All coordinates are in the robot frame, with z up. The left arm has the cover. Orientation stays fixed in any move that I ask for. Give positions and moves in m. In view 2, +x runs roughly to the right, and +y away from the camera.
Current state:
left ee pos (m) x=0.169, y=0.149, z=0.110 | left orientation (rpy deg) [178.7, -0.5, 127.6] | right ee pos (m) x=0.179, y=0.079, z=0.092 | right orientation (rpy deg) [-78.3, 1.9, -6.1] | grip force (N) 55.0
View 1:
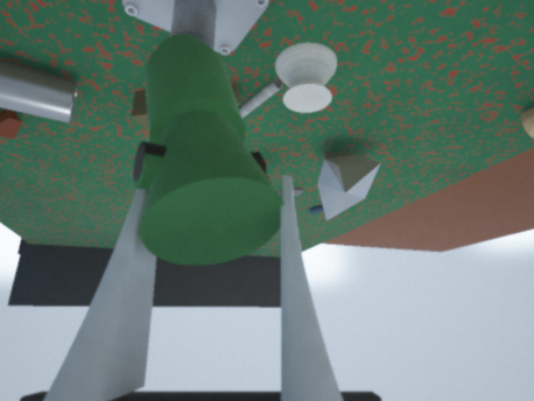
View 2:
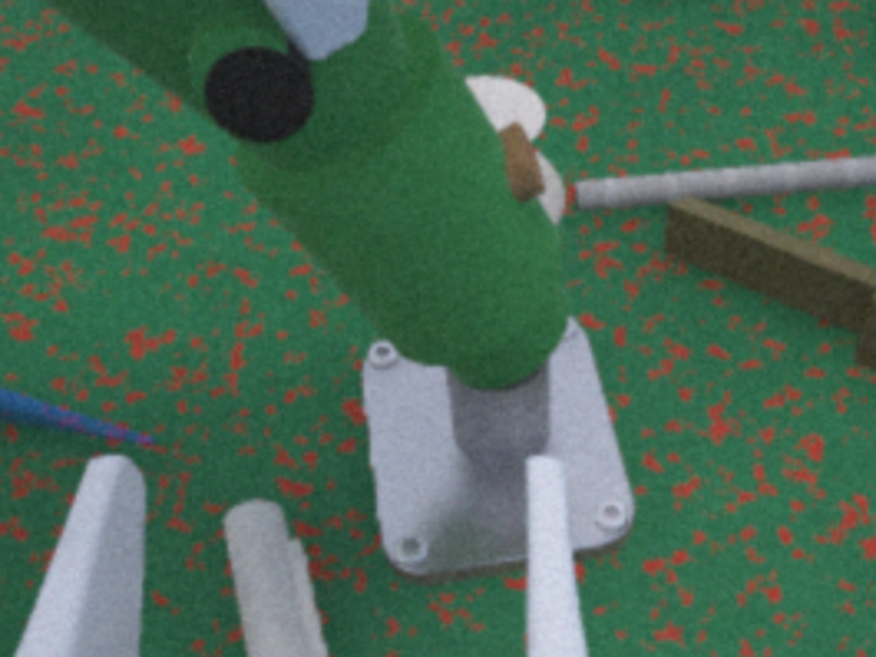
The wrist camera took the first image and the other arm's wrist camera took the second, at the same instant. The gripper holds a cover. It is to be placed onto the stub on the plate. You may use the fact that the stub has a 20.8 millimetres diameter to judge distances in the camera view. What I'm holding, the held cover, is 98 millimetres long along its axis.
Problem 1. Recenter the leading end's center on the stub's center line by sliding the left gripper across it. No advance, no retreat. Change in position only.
x=-0.002, y=0.003, z=0.000
